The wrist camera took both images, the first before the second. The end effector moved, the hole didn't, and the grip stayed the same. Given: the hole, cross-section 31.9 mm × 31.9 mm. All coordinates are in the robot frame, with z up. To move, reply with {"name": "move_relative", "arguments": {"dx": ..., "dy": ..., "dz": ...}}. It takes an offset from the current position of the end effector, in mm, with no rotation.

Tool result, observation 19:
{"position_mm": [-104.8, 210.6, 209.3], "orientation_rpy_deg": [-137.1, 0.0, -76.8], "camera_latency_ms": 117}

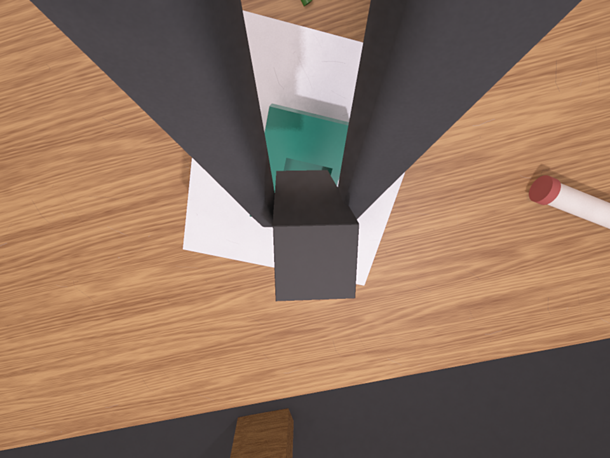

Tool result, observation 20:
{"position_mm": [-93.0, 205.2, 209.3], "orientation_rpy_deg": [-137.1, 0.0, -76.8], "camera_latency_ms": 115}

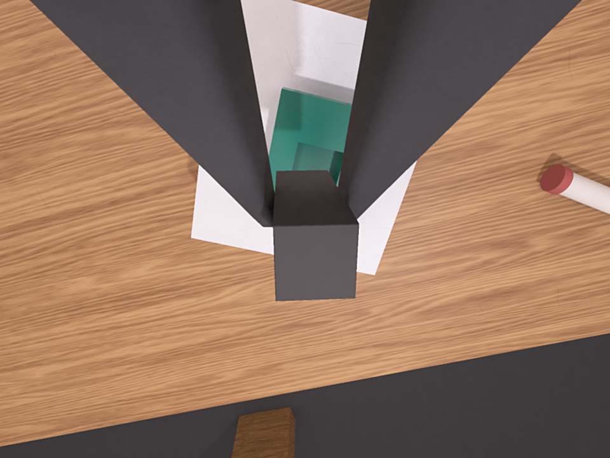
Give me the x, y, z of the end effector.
[-93.0, 205.2, 209.3]

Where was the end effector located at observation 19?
[-104.8, 210.6, 209.3]

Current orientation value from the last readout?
[-137.1, 0.0, -76.8]
